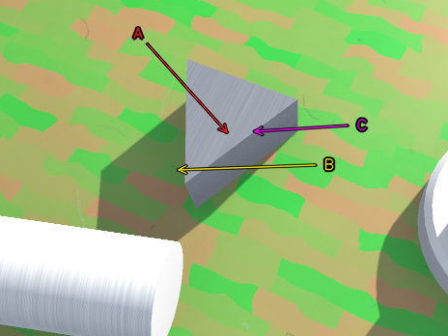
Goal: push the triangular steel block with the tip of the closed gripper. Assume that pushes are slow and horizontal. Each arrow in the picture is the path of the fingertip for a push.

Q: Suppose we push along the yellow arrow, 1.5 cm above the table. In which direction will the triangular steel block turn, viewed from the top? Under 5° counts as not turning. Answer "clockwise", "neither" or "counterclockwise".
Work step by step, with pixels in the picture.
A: The push goes from [315, 165] to [178, 169].
In the picture, it goes mostly left.
The center of mass is at [227, 127].
The push's line passes below the center of mass.
Pushing left, below the center of mass, turns it clockwise.
Answer: clockwise
